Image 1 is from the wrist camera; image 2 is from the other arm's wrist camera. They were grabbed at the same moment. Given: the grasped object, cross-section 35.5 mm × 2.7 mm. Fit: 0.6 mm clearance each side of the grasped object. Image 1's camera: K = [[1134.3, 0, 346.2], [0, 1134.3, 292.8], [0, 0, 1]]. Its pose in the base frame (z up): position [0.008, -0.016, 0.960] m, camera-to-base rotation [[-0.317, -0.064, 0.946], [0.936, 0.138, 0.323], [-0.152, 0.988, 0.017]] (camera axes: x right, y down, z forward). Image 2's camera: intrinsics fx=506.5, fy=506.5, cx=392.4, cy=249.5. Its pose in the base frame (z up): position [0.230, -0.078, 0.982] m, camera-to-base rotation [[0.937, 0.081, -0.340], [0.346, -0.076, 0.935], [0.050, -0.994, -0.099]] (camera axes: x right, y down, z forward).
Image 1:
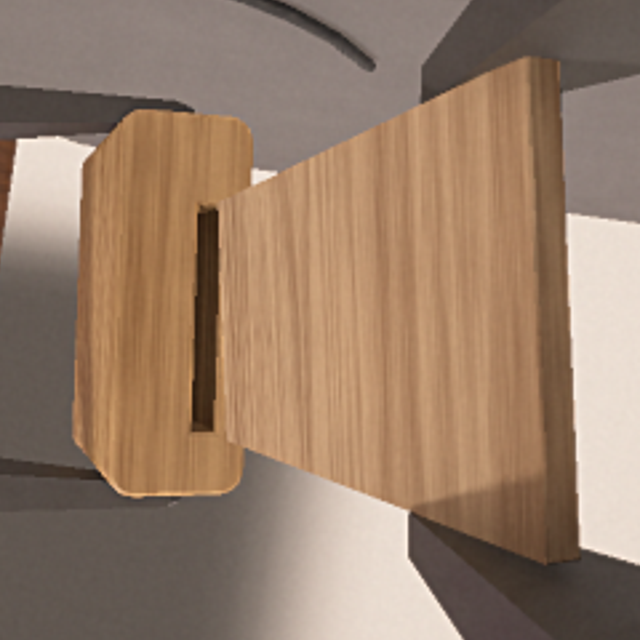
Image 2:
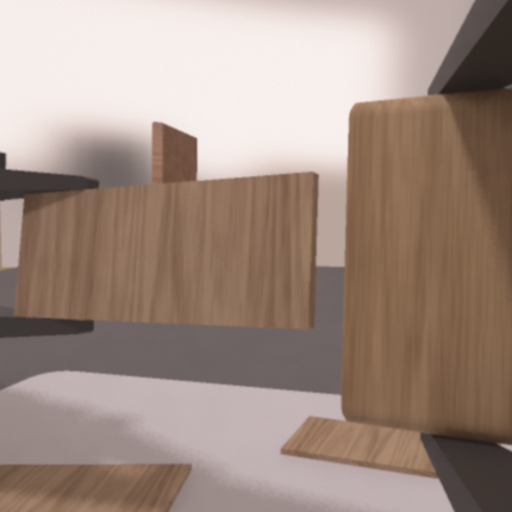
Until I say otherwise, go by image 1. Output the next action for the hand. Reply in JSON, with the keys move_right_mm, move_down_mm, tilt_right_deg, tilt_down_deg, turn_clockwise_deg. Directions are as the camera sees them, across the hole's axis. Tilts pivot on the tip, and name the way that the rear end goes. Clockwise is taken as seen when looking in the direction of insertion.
{"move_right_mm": -0.4, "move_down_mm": 0.0, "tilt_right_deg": 0, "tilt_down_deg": 2, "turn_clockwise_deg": 4}
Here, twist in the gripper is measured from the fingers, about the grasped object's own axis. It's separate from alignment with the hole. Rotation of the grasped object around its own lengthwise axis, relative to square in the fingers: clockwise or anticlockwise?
Anticlockwise
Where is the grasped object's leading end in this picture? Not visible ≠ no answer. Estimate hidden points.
(230,320)
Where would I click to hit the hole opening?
(207,318)
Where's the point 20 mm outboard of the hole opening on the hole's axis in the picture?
(235,321)
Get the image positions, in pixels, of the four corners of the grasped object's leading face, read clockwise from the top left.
(217,202), (235,202), (243,438), (226,440)
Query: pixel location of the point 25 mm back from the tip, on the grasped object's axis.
(276,319)
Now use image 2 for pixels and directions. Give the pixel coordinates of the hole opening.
(373,250)
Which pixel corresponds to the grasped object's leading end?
(314,249)
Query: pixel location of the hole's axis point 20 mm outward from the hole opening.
(293,249)
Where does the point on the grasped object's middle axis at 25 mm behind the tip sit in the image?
(223,251)
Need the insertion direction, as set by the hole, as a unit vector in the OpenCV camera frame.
[0.94, 0.01, -0.35]
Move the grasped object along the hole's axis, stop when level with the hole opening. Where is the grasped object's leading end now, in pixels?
(374,250)
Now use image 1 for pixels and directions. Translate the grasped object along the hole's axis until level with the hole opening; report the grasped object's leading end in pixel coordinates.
(209,319)
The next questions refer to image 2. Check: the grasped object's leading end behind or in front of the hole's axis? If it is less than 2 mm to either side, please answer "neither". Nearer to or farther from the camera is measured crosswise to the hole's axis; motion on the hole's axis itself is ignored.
neither
